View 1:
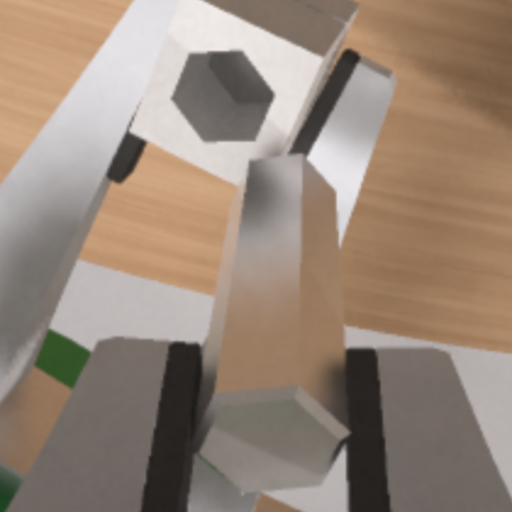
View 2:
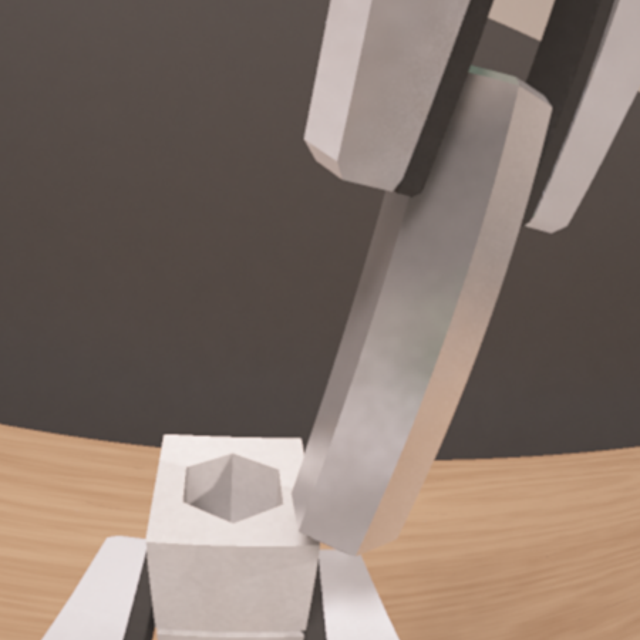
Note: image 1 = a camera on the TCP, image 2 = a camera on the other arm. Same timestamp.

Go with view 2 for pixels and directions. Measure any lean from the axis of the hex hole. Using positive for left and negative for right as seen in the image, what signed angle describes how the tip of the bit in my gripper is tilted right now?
10.5°

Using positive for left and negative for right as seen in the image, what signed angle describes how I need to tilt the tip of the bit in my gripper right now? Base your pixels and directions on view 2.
-10.5°

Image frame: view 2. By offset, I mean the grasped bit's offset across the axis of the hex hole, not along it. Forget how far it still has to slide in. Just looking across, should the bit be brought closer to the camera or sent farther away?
farther away

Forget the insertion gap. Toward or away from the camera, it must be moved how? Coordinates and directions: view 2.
Away from the camera

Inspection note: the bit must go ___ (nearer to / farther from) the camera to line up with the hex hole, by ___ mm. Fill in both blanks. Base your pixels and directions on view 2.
Farther from, 5 mm

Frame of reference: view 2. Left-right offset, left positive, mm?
-10 mm

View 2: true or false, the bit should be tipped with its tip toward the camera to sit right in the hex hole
false

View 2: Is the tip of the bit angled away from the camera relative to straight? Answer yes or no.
no
